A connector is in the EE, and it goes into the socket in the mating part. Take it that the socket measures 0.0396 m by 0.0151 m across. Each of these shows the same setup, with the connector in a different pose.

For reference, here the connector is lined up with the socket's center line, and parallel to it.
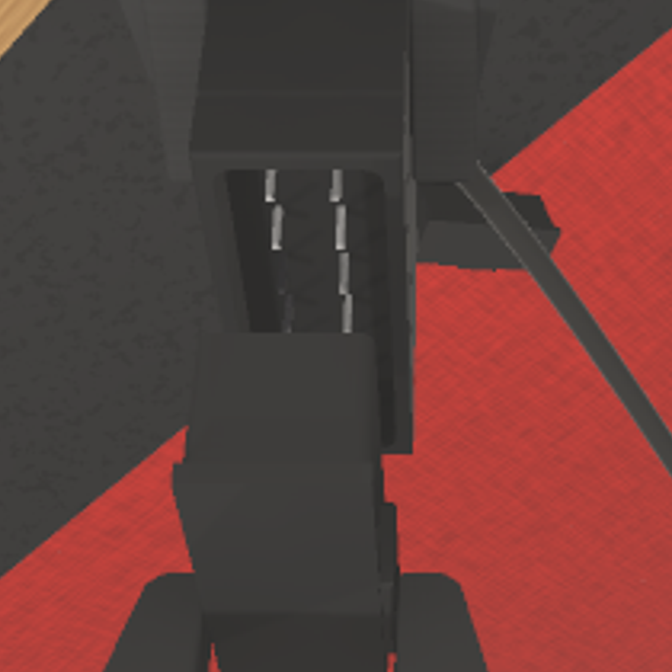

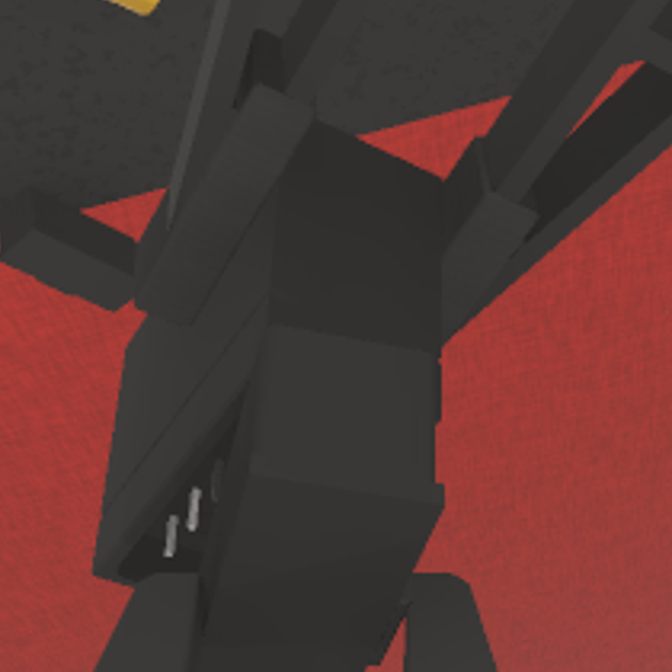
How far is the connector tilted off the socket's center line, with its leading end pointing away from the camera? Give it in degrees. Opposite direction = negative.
0
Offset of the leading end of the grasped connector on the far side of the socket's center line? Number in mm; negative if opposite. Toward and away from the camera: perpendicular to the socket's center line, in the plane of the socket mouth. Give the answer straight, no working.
-15.3
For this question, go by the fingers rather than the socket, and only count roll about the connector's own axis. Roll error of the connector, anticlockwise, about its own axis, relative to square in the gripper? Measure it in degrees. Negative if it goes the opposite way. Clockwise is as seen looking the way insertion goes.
-16
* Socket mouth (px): (253, 506)

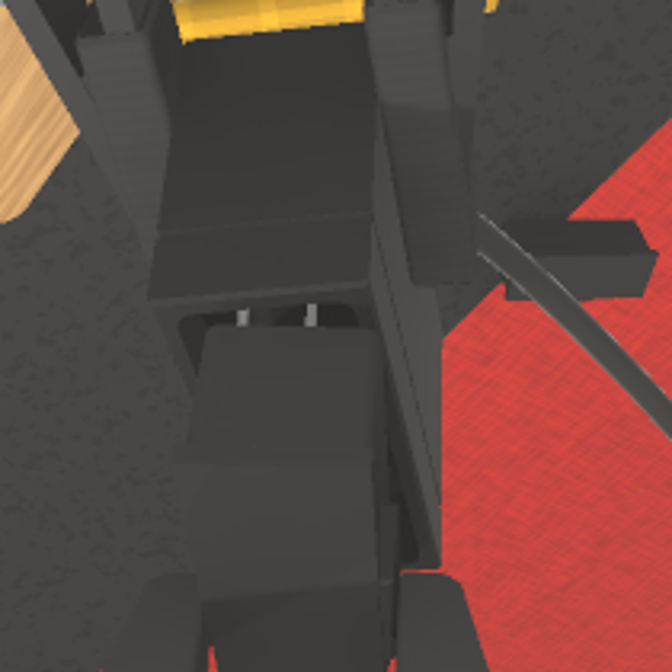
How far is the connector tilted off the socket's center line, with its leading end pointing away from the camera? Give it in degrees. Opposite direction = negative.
4
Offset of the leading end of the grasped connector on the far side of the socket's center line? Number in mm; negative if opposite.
0.0
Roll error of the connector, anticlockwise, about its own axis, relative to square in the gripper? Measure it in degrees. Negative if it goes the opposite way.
0
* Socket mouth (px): (311, 453)

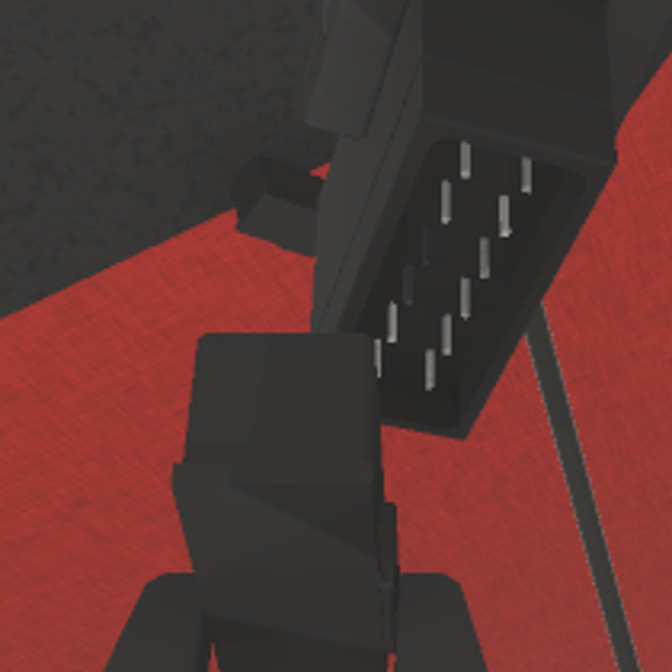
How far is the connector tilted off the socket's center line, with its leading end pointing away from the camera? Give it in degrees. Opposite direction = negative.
0
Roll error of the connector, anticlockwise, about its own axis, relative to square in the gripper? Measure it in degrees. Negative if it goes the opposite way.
0
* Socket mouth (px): (446, 300)

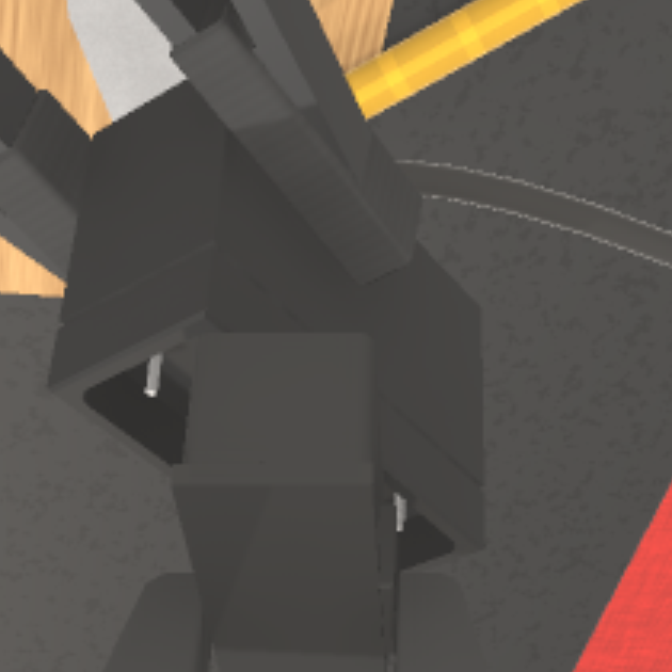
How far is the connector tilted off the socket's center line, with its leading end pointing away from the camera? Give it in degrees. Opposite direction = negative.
0
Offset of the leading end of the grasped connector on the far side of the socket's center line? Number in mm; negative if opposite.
-5.3
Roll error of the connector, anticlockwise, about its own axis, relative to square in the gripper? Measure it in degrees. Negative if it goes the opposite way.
0
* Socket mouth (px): (281, 477)

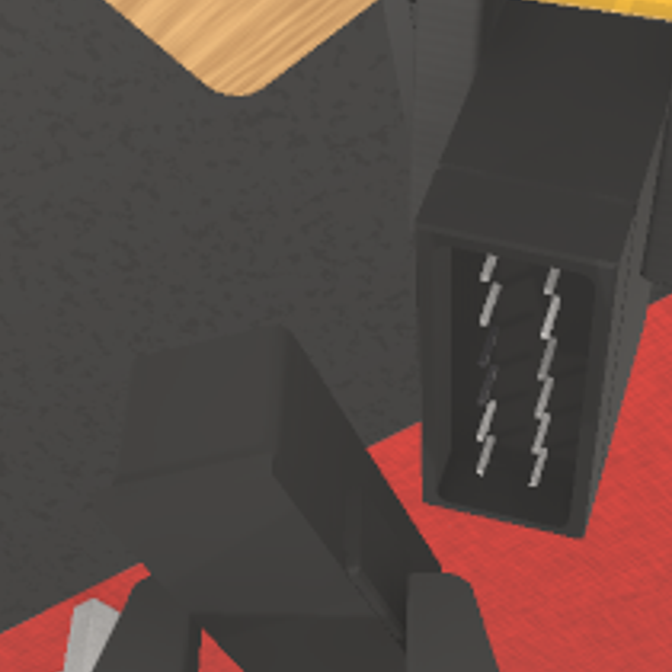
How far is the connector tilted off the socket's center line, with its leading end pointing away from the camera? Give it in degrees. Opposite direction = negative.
4
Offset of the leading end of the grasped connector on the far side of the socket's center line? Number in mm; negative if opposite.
-2.2
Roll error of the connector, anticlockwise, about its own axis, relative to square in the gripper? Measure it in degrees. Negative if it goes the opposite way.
19
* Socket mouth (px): (507, 401)

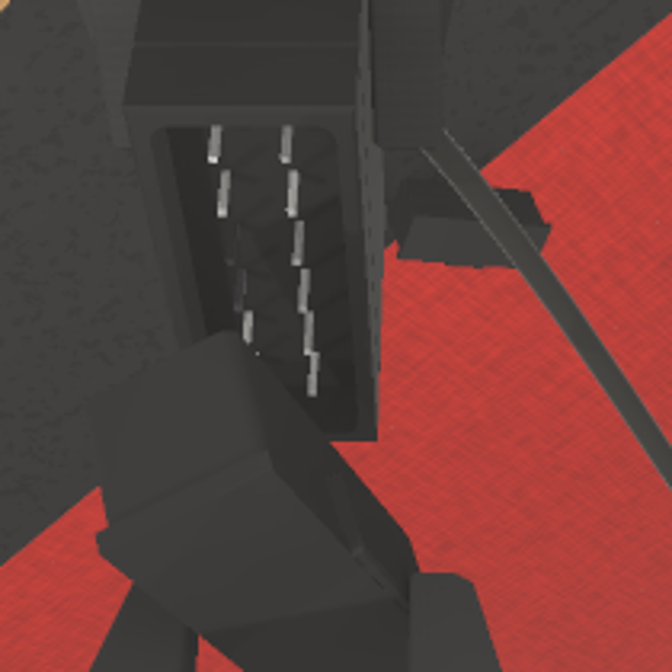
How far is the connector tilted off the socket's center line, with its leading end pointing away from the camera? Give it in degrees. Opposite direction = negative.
3
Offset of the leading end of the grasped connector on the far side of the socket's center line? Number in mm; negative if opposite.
9.5
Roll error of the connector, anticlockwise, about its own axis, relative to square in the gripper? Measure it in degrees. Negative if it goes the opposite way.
21
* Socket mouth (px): (265, 298)

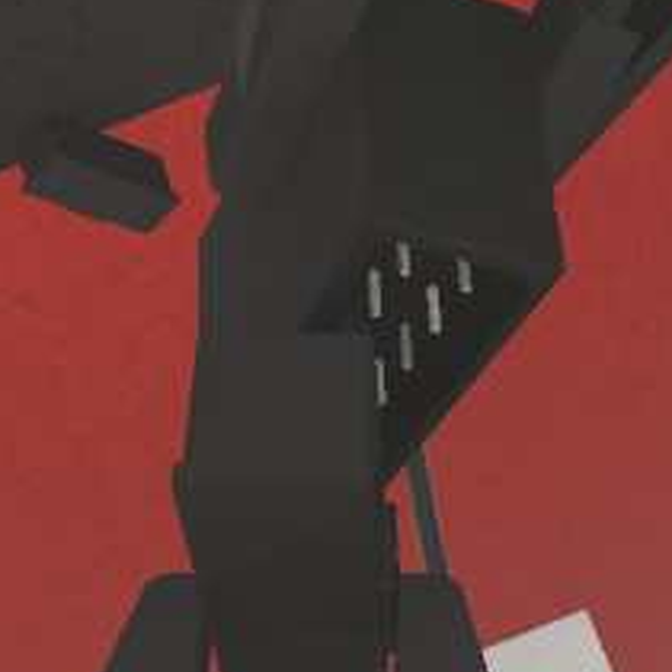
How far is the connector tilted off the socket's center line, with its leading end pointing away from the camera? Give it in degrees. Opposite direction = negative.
3
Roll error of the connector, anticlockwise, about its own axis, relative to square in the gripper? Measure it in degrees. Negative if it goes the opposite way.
0
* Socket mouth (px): (366, 391)
